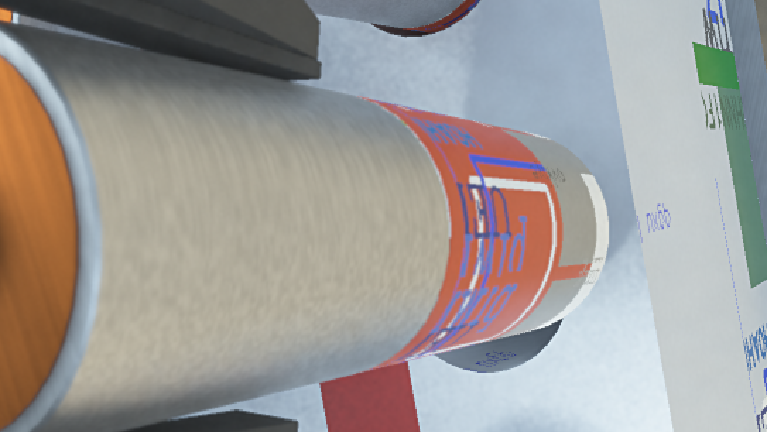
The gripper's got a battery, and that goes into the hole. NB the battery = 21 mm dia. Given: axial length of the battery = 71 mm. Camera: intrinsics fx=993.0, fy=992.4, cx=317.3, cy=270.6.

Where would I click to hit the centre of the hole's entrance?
(476, 277)
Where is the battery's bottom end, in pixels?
(510, 232)
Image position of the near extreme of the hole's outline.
(567, 256)
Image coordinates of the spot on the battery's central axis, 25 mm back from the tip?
(397, 234)
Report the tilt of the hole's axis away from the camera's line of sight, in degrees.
27°
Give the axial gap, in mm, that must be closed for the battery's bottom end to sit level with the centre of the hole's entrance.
8 mm
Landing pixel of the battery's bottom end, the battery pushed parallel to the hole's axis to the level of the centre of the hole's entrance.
(541, 226)
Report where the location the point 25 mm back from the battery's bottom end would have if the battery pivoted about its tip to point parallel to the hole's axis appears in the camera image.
(388, 256)
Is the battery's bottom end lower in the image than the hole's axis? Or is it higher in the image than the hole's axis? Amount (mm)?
higher, 4 mm
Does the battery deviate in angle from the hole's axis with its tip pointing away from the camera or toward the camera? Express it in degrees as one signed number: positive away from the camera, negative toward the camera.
3
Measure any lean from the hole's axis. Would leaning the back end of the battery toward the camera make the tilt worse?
Yes
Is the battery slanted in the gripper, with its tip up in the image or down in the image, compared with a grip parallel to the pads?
up
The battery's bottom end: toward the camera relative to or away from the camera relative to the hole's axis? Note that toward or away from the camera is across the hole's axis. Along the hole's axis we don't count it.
toward
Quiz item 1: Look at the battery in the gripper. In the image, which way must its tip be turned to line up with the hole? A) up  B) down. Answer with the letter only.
A
